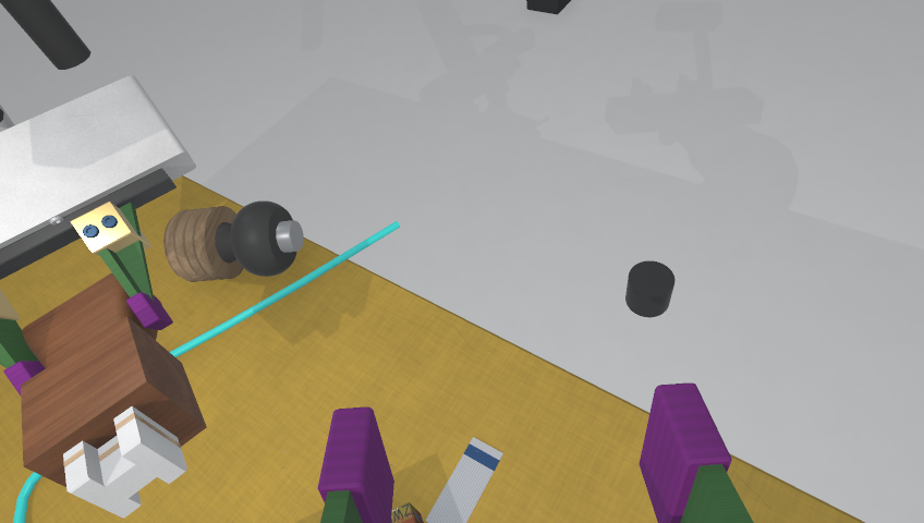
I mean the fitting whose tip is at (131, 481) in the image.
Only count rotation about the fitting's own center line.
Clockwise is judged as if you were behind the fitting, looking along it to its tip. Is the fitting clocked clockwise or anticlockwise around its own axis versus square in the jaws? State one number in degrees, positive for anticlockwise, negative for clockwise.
-3.5

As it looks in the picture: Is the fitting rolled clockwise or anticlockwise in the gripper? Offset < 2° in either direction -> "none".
Anticlockwise

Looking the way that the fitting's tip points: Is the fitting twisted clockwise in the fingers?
Yes
